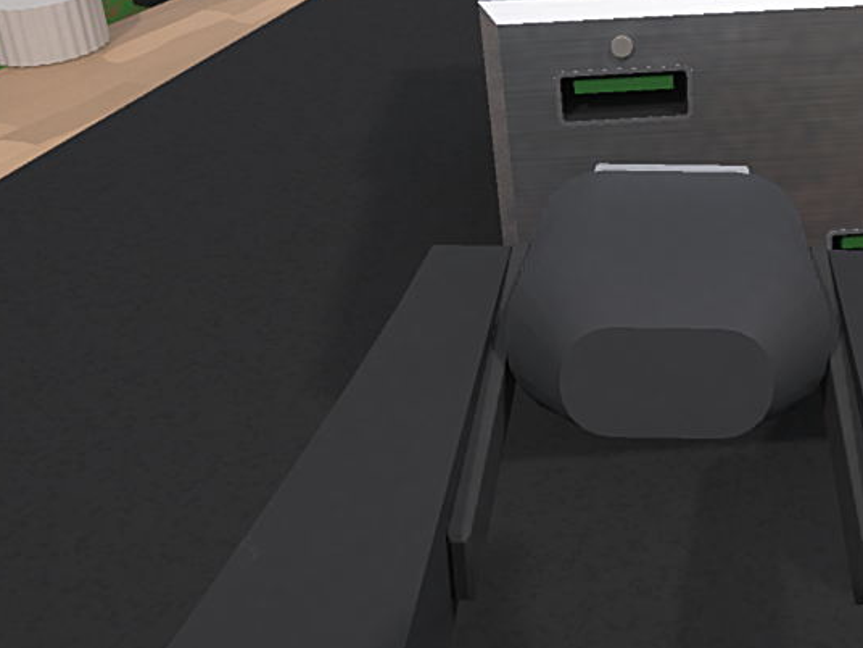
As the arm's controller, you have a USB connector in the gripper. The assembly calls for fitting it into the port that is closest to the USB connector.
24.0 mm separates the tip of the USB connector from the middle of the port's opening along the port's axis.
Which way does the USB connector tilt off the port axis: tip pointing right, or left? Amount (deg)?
3° right
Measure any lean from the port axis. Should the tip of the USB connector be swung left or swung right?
It should be swung left.
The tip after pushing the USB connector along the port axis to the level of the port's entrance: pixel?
(657, 79)
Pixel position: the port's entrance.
(624, 96)
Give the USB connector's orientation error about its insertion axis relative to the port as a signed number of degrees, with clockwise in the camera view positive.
3°
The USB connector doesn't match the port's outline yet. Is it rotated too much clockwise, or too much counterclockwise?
It's rotated too much clockwise.
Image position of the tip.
(671, 191)
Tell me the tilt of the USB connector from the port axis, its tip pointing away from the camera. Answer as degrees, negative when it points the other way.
+11
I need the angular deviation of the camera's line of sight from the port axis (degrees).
22
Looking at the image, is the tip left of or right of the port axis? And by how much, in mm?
3 mm right
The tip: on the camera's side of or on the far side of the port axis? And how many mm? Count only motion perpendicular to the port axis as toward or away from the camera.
1 mm to the camera's side
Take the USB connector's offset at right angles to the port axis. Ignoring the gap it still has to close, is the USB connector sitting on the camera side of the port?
Yes
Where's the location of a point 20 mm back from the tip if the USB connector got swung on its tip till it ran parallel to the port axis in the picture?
(689, 330)
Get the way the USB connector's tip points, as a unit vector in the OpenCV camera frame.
[0.00, -0.22, 0.97]
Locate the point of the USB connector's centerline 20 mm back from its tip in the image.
(669, 276)
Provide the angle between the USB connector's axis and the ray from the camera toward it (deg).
16
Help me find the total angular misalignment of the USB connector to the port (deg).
12
